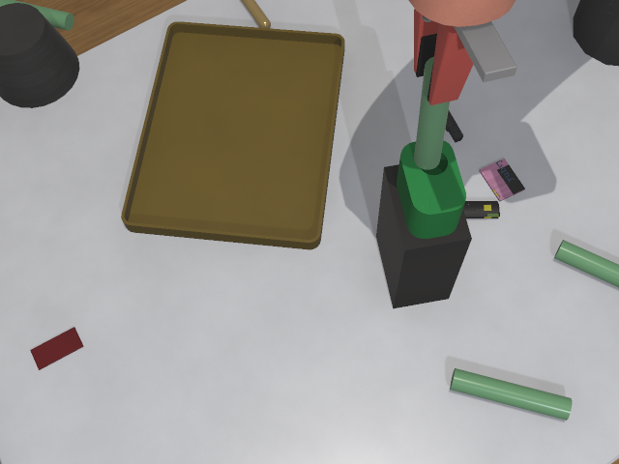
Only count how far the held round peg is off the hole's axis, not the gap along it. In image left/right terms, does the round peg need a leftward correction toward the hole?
No

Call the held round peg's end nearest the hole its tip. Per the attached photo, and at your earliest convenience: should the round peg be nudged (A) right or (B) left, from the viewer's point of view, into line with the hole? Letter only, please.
A

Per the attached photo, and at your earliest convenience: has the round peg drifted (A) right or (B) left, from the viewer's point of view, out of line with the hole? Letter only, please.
B

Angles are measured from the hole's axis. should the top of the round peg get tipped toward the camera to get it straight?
yes

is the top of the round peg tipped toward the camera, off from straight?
no

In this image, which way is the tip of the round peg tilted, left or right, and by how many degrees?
Right, 2.3 degrees

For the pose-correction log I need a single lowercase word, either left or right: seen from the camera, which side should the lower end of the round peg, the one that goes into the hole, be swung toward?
left
